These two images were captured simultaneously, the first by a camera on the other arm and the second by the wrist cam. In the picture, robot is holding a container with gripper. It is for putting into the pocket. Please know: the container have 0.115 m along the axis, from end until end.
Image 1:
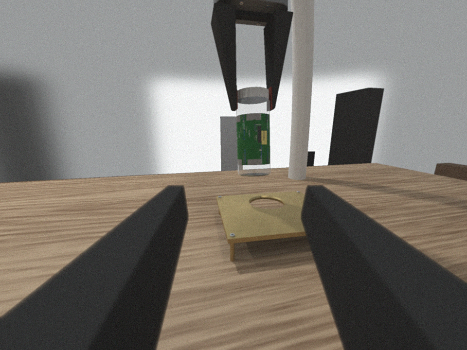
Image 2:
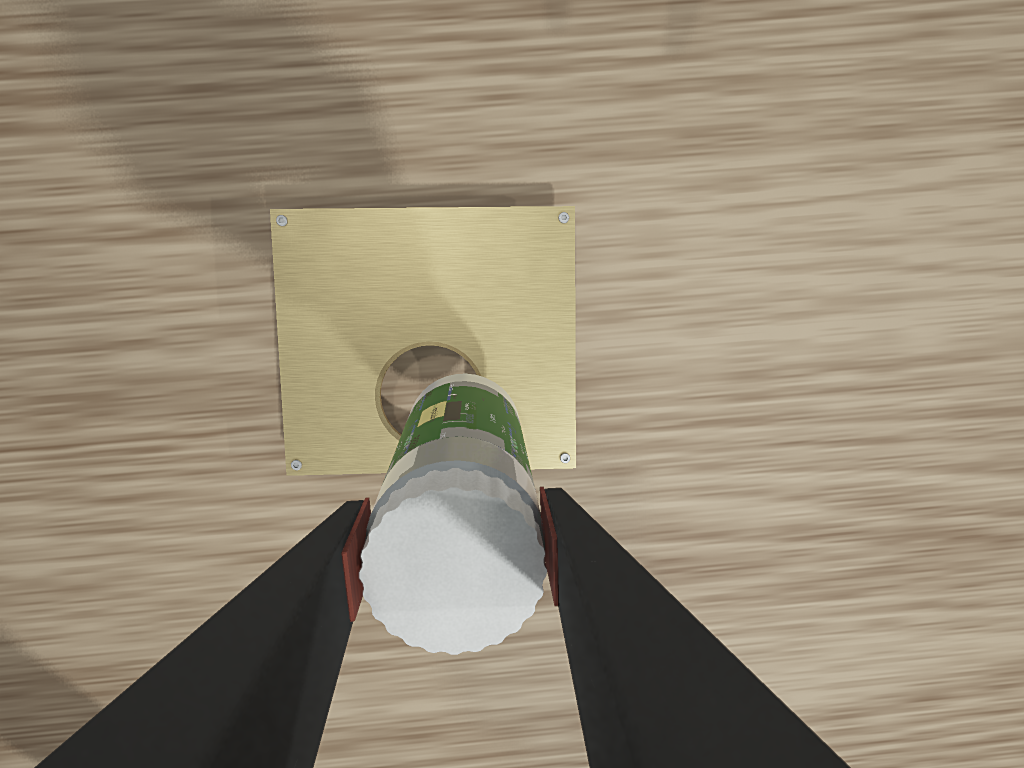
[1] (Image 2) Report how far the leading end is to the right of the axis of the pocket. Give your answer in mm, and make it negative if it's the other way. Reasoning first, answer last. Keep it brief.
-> Leading end at [464, 426], pocket at [430, 396]
Gap along the axis ≈ 40.5 mm
Pushed straight in, it lands at [467, 410]
Its miss has a component of 37.2 px to the right
Scale that way ≈ 2.03 px/mm
Offset = 37.2 / 2.03 = 18.3 mm
Answer: +18.3
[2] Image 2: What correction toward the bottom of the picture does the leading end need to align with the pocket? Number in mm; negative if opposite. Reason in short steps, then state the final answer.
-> Leading end at [464, 426], pocket at [430, 396]
Gap along the axis ≈ 40.5 mm
Pushed straight in, it lands at [467, 410]
Its miss has a component of 14.4 px toward the bottom of the picture
Scale that way ≈ 2.0 px/mm
Offset = 14.4 / 2.0 = 7.2 mm
Answer: -7.2
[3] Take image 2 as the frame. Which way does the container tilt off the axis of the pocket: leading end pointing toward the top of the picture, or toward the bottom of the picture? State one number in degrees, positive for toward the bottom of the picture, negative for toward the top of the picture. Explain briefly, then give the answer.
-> Leading end at [464, 426]
50 mm back along its center line: [461, 470]
If it were straight, that would be at [458, 453]
The difference has a component of 17.8 px toward the bottom of the picture
At about 2.84 px/mm, that's 17.8 / 2.84 = 6.3 mm
Its back end leans asin(6.3 / 50) = 7° that way, so its leading end points toward the top of the picture
Answer: -7
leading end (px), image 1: [254, 174]
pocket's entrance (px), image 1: [266, 201]
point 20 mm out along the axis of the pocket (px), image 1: [267, 189]
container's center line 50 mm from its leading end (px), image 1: [253, 139]
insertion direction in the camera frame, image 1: [0.00, 0.97, 0.26]
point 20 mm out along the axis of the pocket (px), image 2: [426, 402]
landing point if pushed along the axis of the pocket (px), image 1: [253, 200]
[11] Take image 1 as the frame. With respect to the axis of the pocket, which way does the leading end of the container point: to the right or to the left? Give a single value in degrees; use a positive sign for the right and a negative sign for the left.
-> +3
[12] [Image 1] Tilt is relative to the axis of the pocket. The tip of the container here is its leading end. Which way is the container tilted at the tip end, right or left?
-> Right
